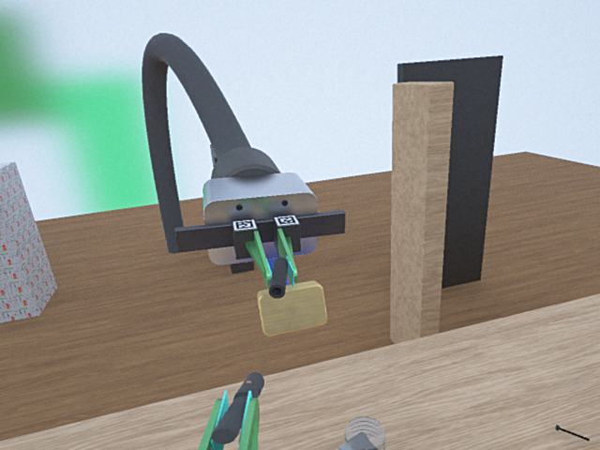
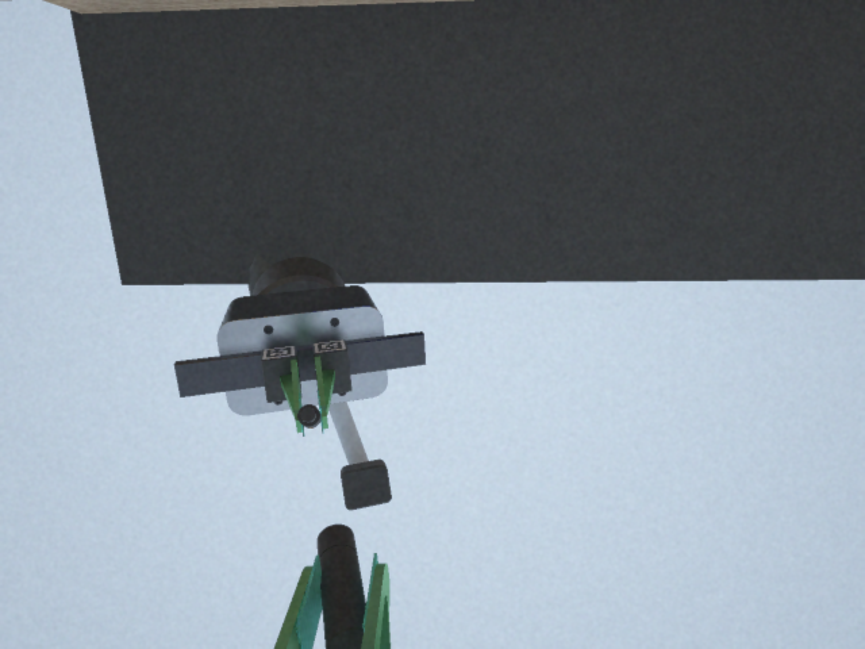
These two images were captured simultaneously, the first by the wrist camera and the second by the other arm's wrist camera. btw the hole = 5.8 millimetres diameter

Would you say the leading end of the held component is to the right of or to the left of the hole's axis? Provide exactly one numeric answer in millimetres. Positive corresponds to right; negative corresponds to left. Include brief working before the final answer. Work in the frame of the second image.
Tip at [308, 414], hole at [335, 539]
Gap along the axis ≈ 59.5 mm
Pushed straight in, it lands at [318, 528]
Its miss has a component of 16.0 px left
Scale that way ≈ 4.12 px/mm
Offset = 16.0 / 4.12 = 3.9 mm
Answer: -3.9
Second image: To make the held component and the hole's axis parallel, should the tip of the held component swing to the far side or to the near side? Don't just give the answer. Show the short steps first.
Tip at [308, 414]
50 mm back along its center line: [312, 420]
If it were straight, that would be at [303, 358]
The difference has a component of 55.6 px to the far side
At about 2.13 px/mm, that's 55.6 / 2.13 = 26.1 mm
Its tail end leans asin(26.1 / 50) = 31° that way, so its tip points to the near side
Answer: Far side
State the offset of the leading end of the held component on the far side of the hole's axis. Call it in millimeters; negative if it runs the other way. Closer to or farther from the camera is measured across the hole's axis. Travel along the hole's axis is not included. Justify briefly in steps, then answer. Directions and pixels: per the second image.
Tip at [308, 414], hole at [335, 539]
Gap along the axis ≈ 59.5 mm
Pushed straight in, it lands at [318, 528]
Its miss has a component of 13.9 px to the near side
Scale that way ≈ 3.27 px/mm
Offset = 13.9 / 3.27 = 4.3 mm
Answer: -4.3
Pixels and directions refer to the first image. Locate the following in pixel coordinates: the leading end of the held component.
[257, 378]
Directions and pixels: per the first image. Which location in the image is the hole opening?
[277, 291]
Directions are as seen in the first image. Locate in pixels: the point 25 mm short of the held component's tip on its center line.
[247, 395]
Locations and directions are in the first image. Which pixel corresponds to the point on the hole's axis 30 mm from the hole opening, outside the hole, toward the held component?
[272, 325]
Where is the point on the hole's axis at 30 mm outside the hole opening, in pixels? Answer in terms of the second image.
[327, 471]
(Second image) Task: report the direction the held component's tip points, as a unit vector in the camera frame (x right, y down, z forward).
[0.18, -0.20, -0.96]
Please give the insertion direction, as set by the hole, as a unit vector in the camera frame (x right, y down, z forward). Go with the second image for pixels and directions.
[0.24, 0.33, -0.91]
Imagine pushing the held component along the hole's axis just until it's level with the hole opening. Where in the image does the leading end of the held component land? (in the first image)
[270, 298]
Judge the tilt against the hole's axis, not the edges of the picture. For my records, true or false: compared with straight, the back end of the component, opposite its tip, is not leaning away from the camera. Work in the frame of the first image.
True
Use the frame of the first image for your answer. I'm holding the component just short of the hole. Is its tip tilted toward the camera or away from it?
Away from the camera.
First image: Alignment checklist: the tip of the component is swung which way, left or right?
right
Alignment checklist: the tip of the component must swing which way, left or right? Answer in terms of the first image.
left
